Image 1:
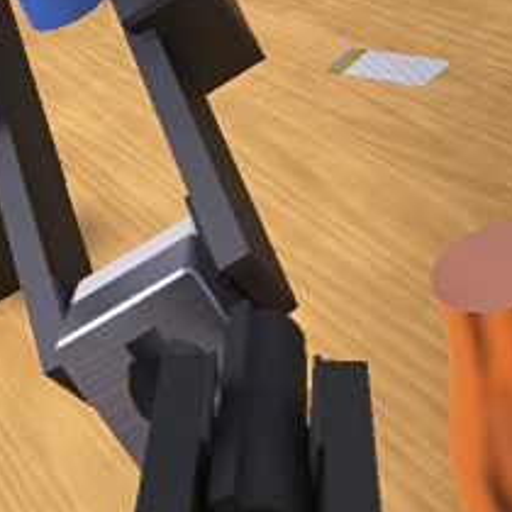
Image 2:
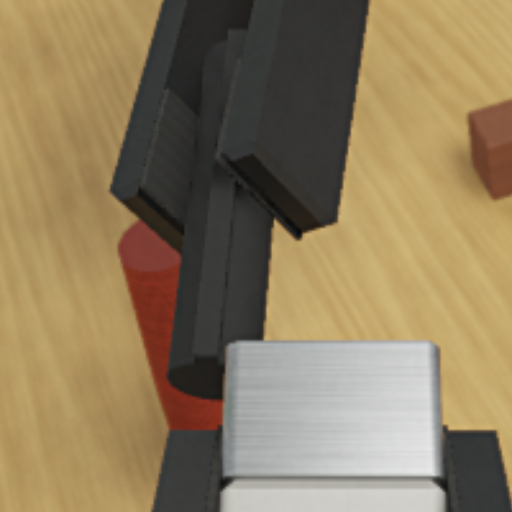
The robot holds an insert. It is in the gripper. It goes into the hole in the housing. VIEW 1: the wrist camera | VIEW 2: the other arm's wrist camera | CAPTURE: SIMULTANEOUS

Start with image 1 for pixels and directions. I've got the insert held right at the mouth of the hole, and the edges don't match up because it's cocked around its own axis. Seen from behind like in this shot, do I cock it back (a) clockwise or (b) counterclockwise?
b
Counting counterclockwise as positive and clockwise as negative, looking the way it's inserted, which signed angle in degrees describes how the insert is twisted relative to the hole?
-3°
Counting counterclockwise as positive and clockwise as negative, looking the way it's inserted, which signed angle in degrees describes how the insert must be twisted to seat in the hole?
3°
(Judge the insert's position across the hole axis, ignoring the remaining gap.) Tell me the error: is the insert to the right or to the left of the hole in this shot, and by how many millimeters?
To the right, 11 millimeters
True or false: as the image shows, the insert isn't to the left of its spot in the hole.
True
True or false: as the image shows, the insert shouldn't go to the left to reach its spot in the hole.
False
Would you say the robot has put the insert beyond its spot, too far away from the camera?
No
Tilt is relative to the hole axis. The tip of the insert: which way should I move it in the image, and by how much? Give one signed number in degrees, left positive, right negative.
2°
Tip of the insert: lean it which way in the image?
Left
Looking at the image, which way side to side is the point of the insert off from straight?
Right
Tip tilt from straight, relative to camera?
2° toward the camera.
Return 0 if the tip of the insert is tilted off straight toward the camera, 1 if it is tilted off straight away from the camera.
0
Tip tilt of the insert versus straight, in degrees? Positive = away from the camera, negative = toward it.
-2°
